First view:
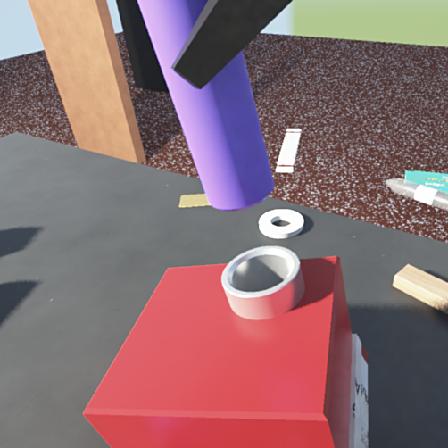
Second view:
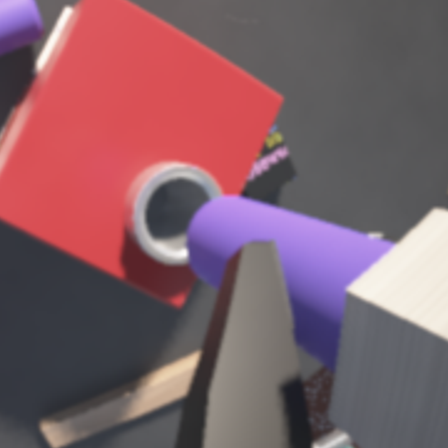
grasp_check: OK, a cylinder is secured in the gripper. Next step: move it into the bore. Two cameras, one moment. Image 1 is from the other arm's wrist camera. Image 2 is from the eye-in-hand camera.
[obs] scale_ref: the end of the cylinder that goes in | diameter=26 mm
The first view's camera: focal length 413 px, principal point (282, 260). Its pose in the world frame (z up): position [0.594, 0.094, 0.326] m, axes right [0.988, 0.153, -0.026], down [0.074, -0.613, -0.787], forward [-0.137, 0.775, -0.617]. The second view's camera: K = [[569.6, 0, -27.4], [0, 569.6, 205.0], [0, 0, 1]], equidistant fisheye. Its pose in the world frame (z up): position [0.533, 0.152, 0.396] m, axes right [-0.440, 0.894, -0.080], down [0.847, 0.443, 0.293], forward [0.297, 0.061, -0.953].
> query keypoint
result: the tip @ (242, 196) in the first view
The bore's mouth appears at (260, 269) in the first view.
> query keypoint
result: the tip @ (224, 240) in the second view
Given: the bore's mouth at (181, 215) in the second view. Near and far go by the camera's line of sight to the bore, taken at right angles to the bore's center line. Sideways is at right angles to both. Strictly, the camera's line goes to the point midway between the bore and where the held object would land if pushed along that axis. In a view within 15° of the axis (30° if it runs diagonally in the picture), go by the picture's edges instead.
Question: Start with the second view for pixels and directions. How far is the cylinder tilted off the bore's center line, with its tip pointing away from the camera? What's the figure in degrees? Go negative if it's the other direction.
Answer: 0
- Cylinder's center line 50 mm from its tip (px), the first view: (201, 56)
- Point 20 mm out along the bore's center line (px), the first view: (248, 230)
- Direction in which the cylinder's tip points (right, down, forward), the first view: [0.20, 0.79, 0.58]
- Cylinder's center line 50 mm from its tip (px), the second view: (318, 285)
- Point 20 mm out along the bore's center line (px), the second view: (203, 225)
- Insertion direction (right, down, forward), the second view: [0.00, -0.14, 0.99]
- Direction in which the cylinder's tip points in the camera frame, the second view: [0.00, -0.14, 0.99]
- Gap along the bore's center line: 35.3 mm
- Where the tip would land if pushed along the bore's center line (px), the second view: (182, 220)
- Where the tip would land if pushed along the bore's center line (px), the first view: (263, 267)
